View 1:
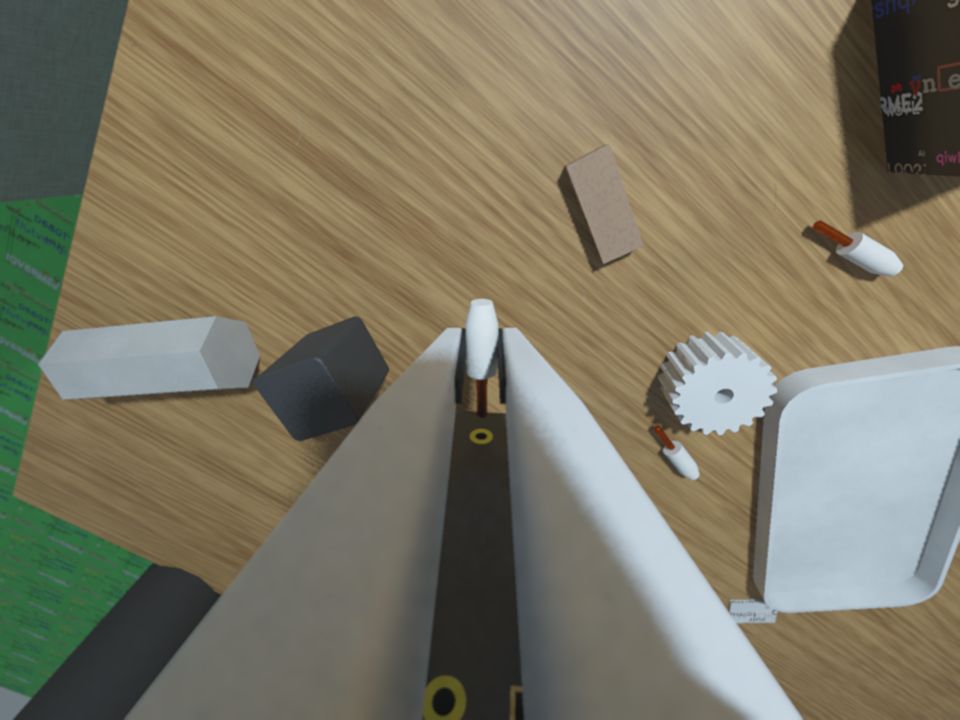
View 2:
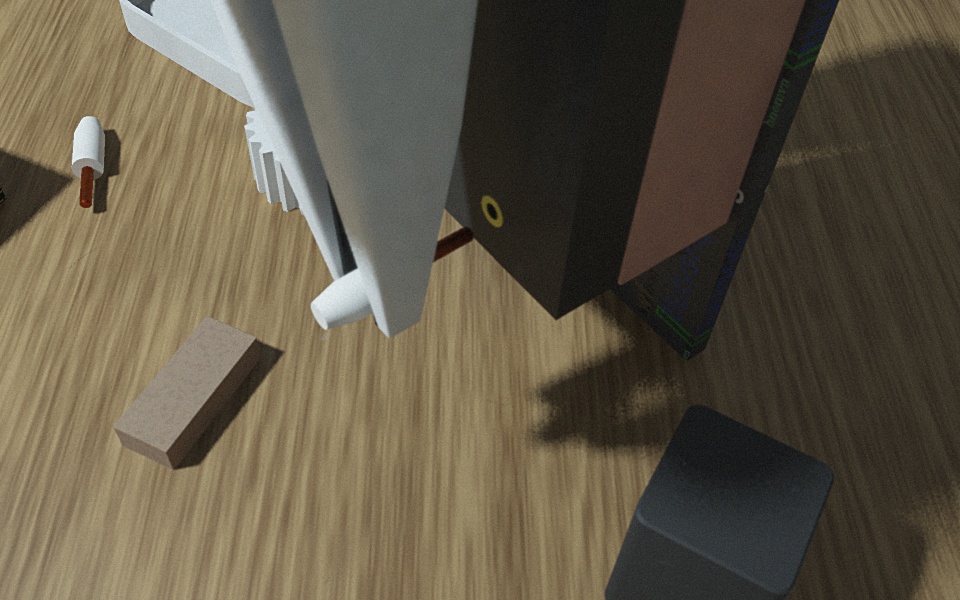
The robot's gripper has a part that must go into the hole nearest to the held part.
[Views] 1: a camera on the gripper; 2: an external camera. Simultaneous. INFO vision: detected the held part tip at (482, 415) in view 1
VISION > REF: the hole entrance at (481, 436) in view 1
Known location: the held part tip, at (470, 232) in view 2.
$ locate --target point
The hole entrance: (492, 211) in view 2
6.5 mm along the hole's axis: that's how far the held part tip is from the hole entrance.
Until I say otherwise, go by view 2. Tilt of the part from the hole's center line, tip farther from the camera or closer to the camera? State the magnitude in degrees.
0 degrees

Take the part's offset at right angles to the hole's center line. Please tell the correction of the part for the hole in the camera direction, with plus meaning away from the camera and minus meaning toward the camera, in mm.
-3 mm

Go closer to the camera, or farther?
Closer.

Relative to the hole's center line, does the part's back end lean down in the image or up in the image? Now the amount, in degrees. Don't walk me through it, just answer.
Down, 1 degree

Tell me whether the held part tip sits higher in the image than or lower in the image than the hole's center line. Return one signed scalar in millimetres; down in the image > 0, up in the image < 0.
2

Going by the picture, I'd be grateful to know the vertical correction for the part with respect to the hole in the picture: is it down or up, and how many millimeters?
Up, 2 mm
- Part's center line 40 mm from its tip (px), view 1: (481, 310)
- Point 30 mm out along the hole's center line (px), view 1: (482, 362)
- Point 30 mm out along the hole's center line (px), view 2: (388, 264)
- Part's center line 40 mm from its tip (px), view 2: (329, 310)
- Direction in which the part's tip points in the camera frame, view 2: [0.79, -0.47, 0.40]
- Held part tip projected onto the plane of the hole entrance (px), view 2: (491, 221)
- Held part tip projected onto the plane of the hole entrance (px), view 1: (481, 430)
